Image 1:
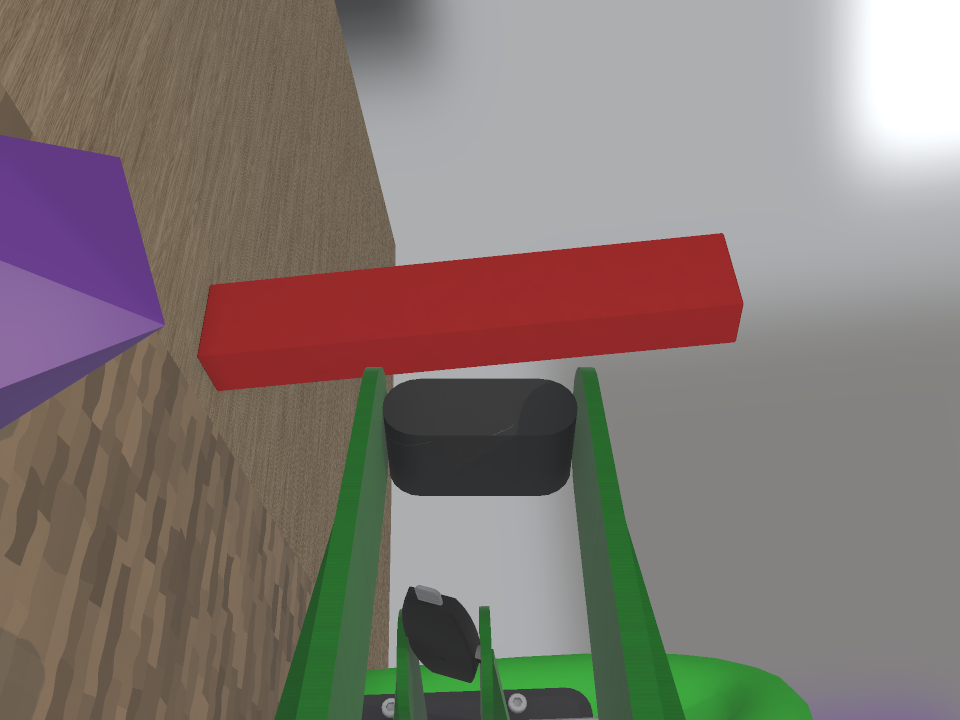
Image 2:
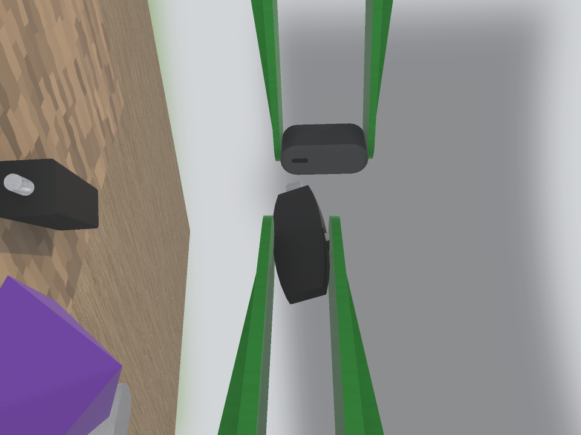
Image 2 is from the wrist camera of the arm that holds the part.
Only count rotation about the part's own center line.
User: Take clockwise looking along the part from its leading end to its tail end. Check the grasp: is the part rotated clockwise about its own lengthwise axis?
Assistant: Yes
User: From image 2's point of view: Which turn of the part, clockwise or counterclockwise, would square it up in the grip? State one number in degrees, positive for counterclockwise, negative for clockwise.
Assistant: -19
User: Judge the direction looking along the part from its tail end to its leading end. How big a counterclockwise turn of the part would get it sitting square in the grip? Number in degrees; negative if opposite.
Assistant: -19
